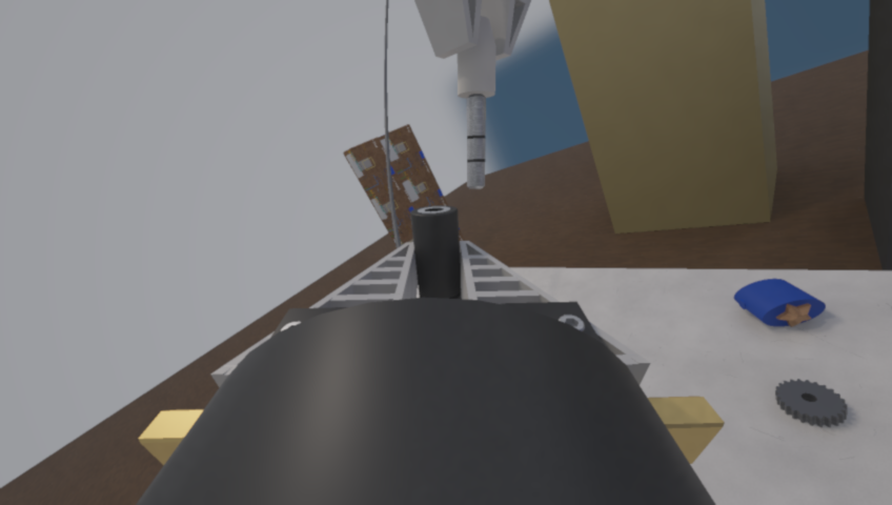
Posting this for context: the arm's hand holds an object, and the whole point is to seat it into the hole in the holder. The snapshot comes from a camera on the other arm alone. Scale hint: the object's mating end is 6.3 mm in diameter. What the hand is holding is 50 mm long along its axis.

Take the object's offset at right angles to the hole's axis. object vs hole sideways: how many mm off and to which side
15 mm, right
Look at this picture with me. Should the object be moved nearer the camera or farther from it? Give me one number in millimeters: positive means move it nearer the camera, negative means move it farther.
+5 mm
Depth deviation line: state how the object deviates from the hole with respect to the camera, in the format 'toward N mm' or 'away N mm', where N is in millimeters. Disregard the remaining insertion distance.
away 5 mm
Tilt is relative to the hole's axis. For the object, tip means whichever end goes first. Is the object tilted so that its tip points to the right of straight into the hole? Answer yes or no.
no
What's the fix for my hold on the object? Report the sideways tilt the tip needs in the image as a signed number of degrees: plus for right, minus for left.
2°
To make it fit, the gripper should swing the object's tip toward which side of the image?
Right
